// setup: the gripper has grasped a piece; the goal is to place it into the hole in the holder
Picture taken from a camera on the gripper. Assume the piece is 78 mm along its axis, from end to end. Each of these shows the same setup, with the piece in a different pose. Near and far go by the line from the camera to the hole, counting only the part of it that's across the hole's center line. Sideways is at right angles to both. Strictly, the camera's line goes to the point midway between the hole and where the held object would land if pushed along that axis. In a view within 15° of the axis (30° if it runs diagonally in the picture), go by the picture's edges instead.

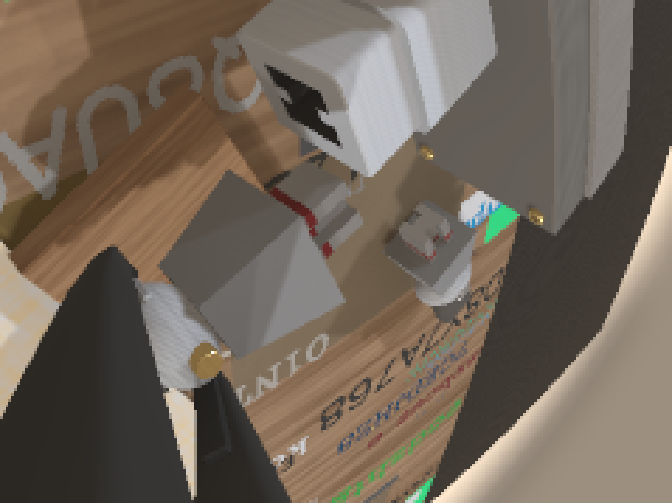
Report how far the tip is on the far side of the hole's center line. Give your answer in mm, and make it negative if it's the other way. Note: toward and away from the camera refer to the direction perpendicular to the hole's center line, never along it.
+21

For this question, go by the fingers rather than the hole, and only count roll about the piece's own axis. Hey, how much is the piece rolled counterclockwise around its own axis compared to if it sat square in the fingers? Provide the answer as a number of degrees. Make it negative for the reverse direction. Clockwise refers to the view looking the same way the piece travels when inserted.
-15

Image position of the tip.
[335, 190]

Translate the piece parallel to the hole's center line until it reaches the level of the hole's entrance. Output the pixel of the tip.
[337, 189]

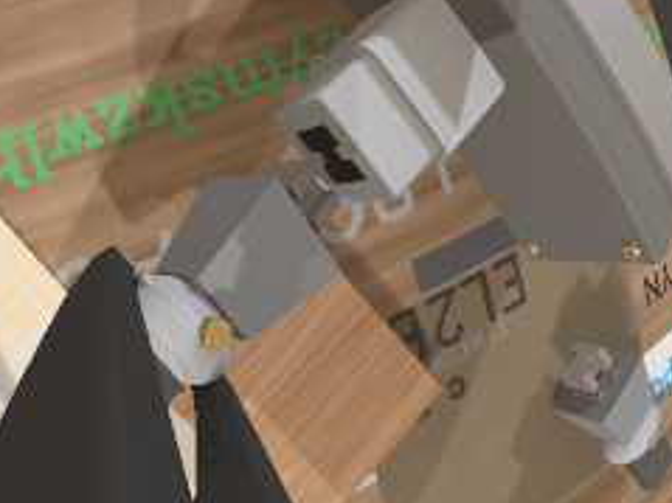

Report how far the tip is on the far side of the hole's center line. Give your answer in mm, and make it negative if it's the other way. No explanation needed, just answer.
+9

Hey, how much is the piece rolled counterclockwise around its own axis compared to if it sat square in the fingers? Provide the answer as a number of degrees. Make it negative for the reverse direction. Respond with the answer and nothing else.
0

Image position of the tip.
[309, 180]

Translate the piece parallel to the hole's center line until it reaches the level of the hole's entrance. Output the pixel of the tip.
[321, 169]

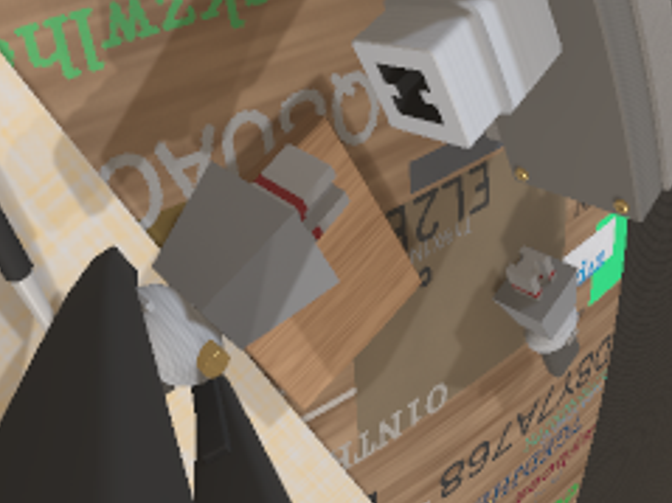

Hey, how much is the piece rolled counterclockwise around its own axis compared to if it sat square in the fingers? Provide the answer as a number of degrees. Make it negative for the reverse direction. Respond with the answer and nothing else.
-22

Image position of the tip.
[320, 172]

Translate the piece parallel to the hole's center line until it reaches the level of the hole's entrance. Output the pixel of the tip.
[405, 88]

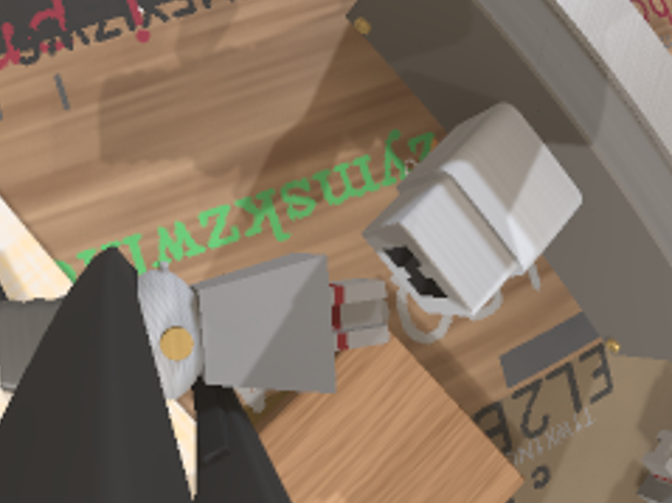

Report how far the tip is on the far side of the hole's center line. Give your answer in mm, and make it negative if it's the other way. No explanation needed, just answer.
-7

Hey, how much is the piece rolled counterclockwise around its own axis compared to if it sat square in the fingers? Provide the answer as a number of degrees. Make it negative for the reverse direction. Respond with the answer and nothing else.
+23

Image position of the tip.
[376, 308]

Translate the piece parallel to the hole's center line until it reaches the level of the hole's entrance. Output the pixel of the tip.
[420, 265]

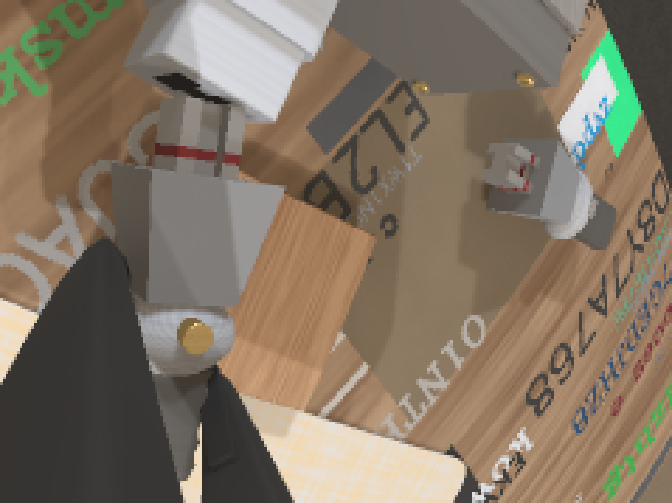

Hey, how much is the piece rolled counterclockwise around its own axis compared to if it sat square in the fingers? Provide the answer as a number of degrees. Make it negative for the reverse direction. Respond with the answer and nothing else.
+1

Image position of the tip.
[203, 102]

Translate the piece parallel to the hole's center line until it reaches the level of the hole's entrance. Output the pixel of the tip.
[207, 93]

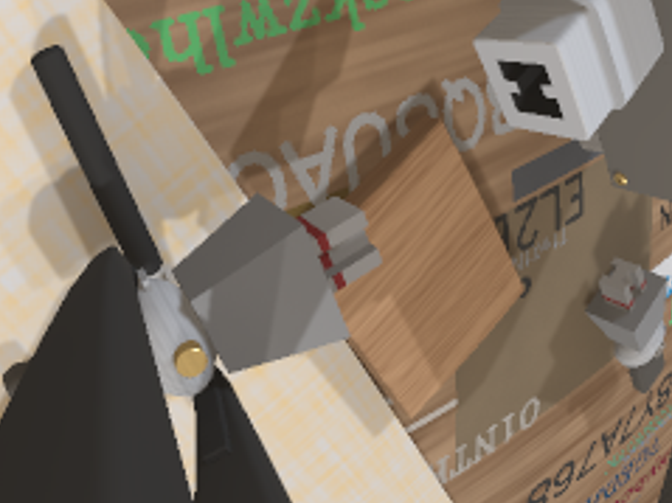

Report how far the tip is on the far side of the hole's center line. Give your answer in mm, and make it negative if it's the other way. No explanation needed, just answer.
+3

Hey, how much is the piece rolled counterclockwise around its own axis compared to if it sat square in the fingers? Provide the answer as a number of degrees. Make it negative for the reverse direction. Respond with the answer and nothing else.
+1

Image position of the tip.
[359, 228]

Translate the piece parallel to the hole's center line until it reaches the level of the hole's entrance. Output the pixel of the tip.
[508, 77]
